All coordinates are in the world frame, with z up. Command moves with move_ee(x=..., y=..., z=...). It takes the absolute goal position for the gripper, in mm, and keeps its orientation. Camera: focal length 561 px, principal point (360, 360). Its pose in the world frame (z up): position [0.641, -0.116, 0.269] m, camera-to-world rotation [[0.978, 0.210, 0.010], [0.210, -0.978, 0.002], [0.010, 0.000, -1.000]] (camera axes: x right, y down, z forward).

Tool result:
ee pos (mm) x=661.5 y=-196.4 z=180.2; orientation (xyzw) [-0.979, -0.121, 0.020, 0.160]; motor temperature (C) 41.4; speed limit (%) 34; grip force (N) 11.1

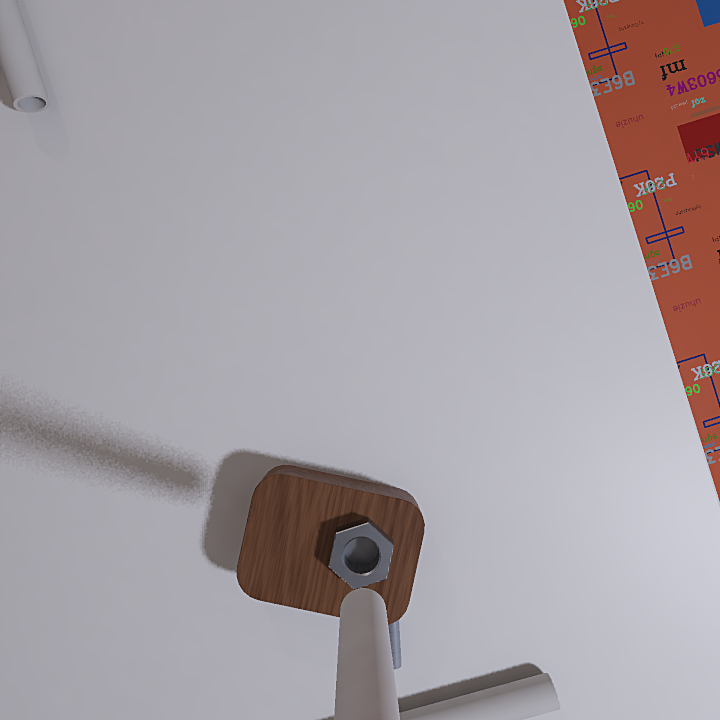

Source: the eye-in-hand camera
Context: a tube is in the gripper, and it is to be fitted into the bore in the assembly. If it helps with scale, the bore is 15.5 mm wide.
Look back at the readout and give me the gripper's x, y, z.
x=661.5 y=-196.4 z=180.2
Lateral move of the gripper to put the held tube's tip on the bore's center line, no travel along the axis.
move_ee(x=661.5, y=-196.4, z=180.2)
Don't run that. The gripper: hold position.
move_ee(x=661.5, y=-196.4, z=180.2)
